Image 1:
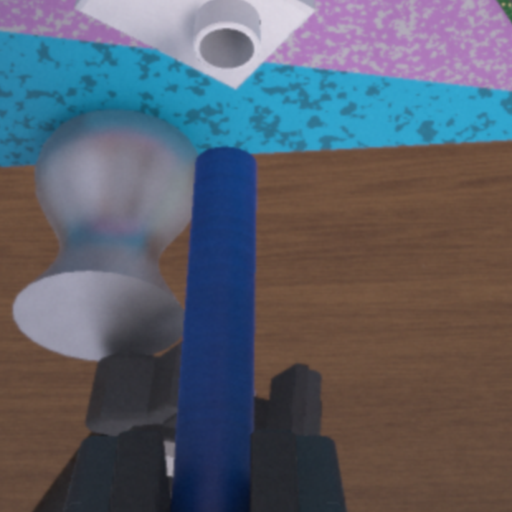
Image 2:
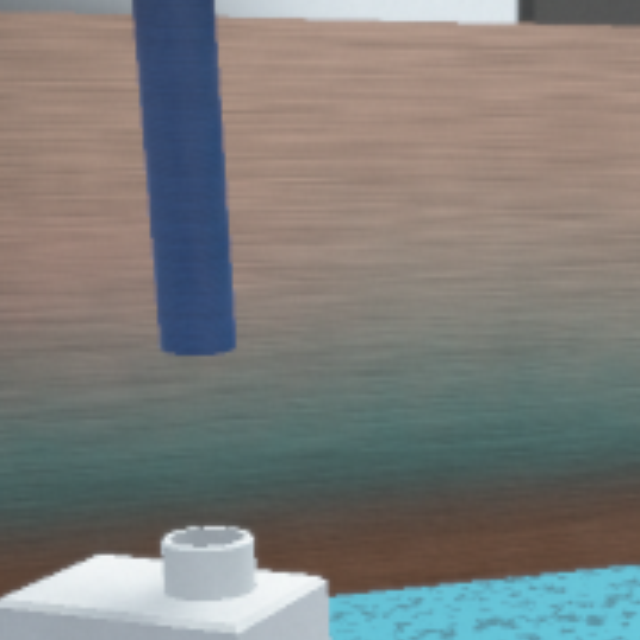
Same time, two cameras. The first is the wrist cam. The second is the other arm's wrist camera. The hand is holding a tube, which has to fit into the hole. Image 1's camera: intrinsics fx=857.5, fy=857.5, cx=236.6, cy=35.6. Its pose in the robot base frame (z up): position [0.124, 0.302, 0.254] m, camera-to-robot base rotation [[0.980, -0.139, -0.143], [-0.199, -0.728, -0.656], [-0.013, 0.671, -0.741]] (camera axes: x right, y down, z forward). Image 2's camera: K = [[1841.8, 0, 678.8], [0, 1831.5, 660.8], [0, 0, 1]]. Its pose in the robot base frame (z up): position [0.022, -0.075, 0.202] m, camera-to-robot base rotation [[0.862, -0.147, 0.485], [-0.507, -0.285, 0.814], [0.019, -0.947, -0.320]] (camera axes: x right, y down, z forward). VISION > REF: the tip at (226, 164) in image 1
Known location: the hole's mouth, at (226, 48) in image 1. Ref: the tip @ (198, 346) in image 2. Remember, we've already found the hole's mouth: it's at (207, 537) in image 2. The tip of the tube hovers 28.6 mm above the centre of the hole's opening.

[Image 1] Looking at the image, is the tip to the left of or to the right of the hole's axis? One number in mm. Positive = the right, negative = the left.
0.5
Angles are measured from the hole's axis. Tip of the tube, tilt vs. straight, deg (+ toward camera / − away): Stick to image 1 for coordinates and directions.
5°
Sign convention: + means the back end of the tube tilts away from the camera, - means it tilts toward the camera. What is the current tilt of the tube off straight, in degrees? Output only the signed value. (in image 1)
+5
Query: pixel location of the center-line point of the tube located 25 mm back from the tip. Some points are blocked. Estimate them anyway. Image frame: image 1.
(220, 300)
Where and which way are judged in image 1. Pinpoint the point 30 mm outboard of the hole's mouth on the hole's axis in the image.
(223, 168)
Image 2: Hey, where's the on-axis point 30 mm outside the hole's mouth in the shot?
(194, 336)
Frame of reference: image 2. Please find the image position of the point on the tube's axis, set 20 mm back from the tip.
(188, 206)
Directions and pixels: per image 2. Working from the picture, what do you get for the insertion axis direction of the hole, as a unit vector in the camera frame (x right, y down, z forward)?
[-0.02, 0.95, 0.32]
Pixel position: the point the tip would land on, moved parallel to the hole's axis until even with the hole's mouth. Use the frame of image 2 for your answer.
(211, 538)
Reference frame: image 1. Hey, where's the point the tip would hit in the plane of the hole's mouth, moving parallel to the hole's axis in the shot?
(229, 51)
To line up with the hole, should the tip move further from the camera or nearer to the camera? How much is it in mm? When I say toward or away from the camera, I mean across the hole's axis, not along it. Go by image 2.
0.6 mm further
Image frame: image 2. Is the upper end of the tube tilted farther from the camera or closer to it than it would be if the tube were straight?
closer
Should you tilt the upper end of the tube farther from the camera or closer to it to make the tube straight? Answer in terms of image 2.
farther
